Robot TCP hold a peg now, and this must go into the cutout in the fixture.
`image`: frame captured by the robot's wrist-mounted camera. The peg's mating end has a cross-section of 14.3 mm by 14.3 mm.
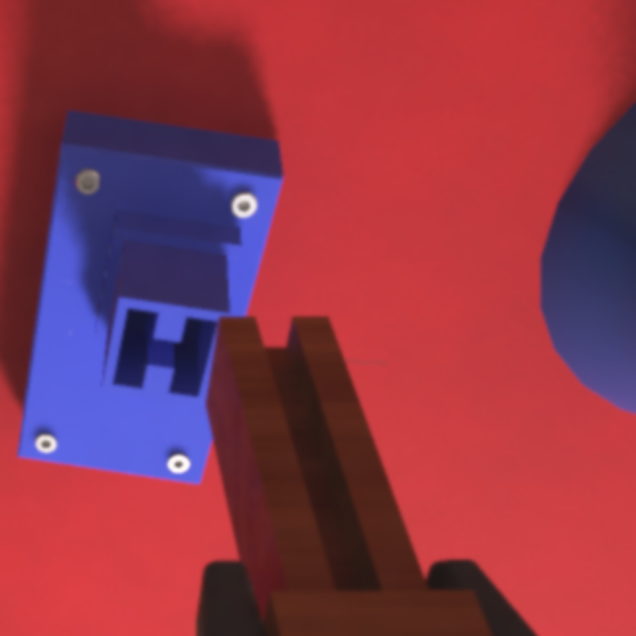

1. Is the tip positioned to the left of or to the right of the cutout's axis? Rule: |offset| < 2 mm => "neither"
right
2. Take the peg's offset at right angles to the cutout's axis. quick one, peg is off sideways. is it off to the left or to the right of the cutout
to the right
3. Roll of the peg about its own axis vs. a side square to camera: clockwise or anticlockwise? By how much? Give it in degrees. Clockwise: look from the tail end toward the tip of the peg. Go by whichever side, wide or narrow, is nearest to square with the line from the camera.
clockwise, 22°
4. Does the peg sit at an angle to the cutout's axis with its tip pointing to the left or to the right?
left
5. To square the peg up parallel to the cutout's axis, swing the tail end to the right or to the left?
left
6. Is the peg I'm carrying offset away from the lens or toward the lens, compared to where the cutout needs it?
It's offset toward the lens.
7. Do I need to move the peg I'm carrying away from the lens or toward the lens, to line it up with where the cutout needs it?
I need to move it away from the lens.
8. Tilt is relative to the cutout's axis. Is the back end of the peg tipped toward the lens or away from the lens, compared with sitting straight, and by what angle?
Away from the lens, 4°
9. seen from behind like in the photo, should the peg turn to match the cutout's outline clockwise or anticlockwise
clockwise
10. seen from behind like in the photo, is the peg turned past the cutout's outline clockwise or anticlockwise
anticlockwise
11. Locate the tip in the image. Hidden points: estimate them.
(265, 361)
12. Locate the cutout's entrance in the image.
(163, 353)
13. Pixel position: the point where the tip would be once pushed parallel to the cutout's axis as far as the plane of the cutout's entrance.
(255, 251)
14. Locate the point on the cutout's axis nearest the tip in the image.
(160, 469)
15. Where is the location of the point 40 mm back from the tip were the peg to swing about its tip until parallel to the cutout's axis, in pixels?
(281, 554)
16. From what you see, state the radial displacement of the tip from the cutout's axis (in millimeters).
22.5 mm
